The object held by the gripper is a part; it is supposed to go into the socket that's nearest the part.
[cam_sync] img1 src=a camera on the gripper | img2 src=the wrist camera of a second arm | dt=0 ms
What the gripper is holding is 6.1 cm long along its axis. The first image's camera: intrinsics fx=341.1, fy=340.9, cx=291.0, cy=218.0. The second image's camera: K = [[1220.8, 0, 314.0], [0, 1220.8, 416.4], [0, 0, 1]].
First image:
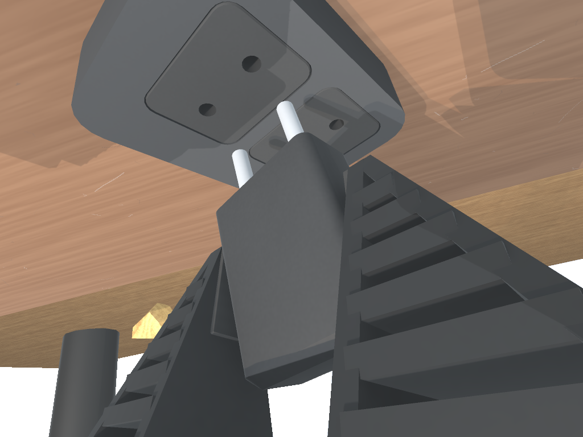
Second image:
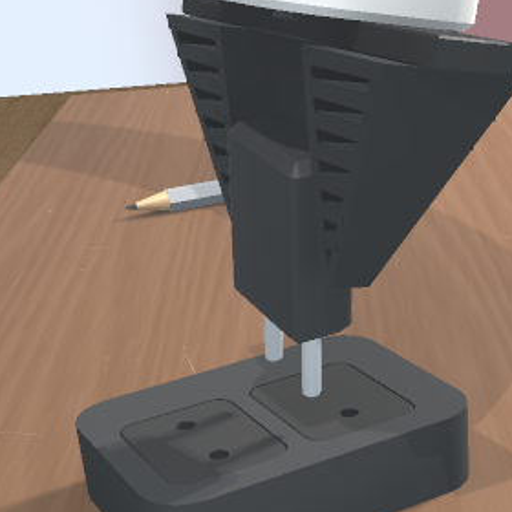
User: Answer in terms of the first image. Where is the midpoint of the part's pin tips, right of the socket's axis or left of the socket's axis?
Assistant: Right

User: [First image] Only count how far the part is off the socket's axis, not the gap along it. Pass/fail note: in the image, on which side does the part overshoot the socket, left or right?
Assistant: Right

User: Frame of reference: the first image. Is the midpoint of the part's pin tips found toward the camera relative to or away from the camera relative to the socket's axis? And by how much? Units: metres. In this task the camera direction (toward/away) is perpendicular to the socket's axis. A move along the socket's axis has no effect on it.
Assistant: Away, 0.007 m

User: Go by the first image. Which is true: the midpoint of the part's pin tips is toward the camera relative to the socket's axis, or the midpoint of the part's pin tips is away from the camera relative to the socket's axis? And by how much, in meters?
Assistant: Away, 0.007 m

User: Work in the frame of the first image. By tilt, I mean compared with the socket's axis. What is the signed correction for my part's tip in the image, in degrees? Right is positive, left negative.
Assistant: 5.8°

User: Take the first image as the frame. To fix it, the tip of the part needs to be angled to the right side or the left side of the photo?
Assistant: It needs to be angled to the right side.

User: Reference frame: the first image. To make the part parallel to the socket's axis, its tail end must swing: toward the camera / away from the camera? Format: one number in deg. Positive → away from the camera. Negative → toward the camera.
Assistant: 6.1

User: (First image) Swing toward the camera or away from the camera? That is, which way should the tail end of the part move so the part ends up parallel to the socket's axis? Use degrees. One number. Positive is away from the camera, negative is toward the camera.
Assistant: 6.1
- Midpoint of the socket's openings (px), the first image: [228, 88]
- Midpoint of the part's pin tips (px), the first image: [260, 131]
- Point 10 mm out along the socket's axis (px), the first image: [231, 116]
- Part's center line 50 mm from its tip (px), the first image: [315, 305]
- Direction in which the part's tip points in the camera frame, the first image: [-0.26, -0.81, 0.53]
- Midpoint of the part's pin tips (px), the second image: [292, 375]
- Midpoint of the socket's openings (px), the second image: [329, 399]
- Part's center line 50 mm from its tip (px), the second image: [289, 183]
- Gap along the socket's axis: 0.010 m
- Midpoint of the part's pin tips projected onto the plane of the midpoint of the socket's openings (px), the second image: [295, 410]
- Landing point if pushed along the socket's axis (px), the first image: [256, 105]
